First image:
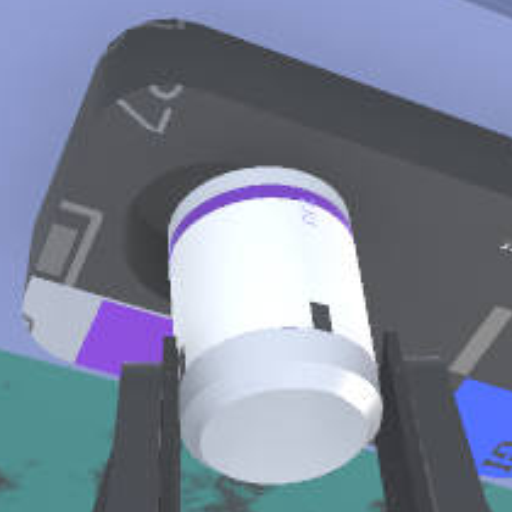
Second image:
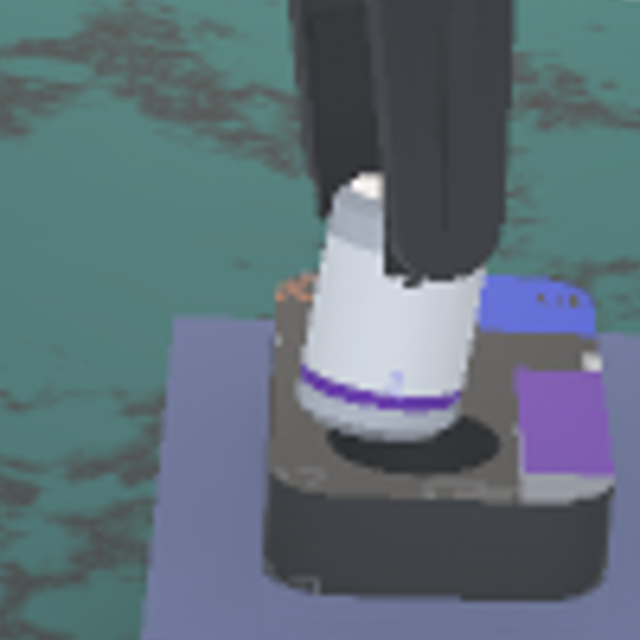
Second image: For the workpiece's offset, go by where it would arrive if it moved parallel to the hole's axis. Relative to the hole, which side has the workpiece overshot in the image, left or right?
Left
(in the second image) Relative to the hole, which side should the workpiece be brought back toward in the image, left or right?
Right
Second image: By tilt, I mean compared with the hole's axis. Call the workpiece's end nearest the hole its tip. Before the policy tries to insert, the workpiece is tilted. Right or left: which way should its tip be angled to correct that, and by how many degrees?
Right, 6.1 degrees
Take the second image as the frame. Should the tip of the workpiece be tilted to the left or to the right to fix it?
The tip should be tilted to the right.
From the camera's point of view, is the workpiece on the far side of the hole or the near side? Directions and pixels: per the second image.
The far side
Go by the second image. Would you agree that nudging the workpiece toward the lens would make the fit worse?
No
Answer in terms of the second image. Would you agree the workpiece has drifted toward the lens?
No
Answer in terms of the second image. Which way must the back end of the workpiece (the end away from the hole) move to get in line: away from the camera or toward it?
Toward it
